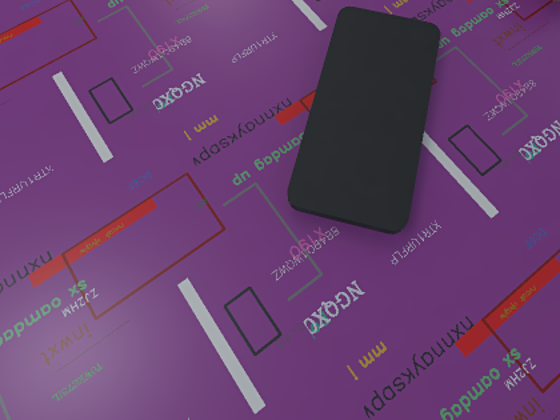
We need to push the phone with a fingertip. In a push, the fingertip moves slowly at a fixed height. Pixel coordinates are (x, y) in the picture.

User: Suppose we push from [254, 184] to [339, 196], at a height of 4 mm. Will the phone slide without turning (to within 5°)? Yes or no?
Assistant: No
